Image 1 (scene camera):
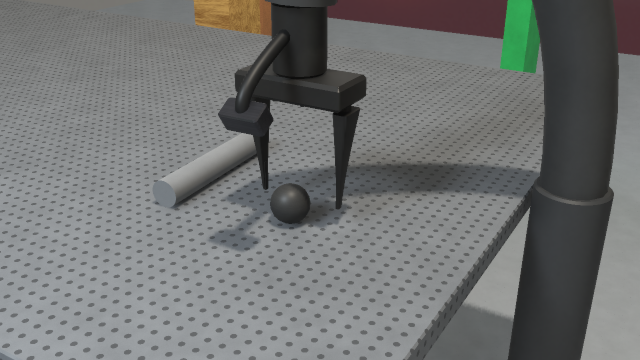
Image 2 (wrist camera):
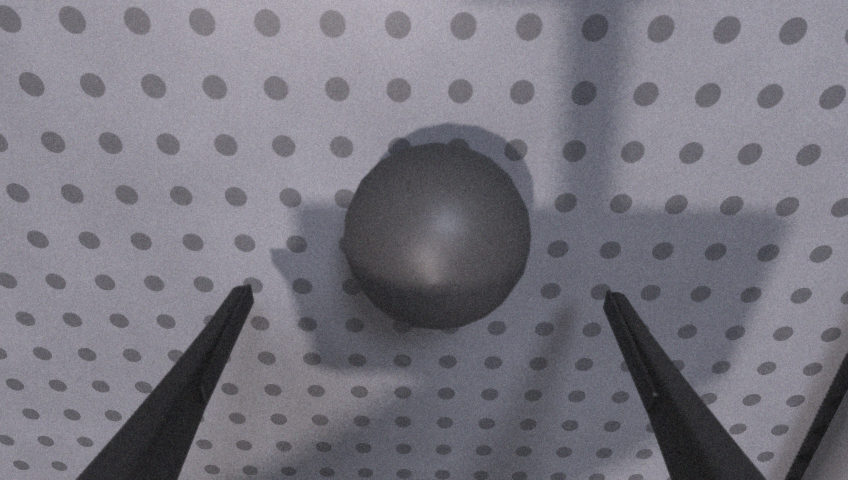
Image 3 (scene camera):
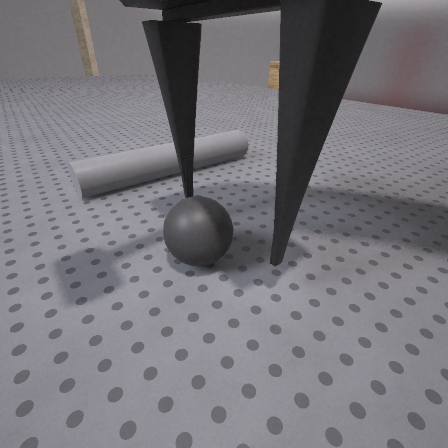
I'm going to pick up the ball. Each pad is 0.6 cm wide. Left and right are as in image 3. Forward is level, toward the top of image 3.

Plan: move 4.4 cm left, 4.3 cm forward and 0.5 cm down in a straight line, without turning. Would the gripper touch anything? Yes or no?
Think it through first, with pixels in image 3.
Path of the gripper's tip: (224, 225) to (170, 201)
Height above the table: 2.0 cm to 1.5 cm
After 3.1 cm, a finger hits the ball at (229, 237).
Answer: Yes
